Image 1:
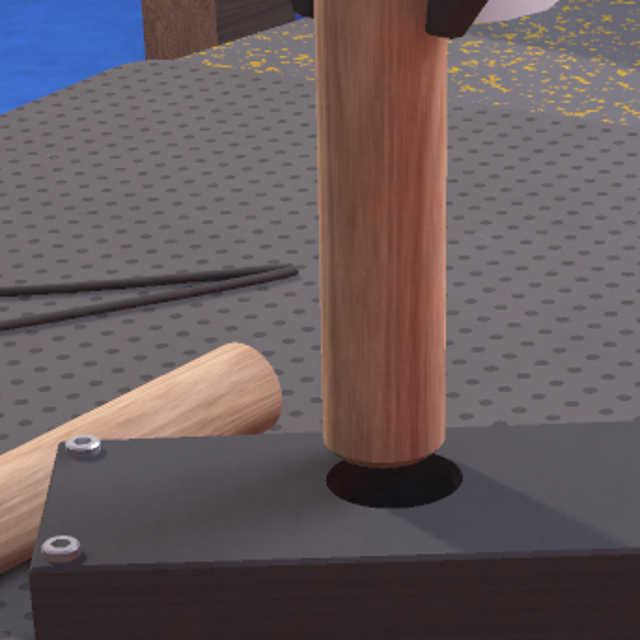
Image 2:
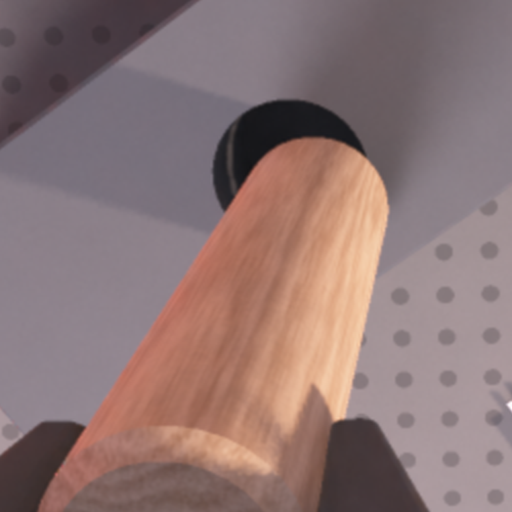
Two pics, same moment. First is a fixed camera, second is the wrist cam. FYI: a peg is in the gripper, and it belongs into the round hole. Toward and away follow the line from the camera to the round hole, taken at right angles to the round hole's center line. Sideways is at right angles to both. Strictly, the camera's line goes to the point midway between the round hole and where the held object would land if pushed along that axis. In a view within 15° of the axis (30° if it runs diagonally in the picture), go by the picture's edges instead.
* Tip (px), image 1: (384, 446)
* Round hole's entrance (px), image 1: (394, 478)
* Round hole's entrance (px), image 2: (291, 175)
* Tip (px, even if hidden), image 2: (317, 203)
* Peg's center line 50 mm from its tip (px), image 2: (265, 328)
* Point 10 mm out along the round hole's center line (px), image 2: (282, 192)
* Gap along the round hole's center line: 3.9 mm
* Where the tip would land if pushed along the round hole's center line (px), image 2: (320, 197)
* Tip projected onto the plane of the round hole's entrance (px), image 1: (384, 465)
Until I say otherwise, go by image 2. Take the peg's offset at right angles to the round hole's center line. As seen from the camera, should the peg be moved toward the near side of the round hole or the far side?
near
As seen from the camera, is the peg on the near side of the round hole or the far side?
far
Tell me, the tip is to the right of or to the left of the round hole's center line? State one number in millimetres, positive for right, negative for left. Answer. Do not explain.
5.7
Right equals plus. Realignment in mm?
-5.7 mm
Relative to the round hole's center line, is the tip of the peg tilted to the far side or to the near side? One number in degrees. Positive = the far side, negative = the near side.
-1
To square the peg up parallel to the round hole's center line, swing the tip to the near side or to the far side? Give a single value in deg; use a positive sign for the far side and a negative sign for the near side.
1
